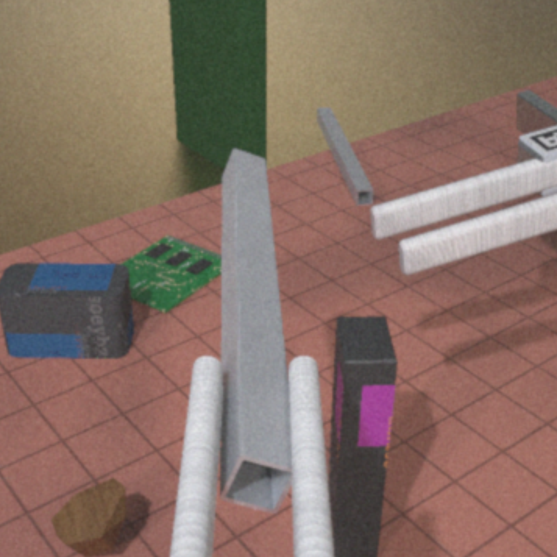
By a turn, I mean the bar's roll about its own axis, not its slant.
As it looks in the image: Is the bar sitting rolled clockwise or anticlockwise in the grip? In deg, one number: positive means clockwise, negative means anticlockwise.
21
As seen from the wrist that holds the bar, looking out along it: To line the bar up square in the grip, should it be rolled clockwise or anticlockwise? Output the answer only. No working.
Anticlockwise
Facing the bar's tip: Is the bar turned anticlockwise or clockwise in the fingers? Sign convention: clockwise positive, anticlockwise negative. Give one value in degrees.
-21
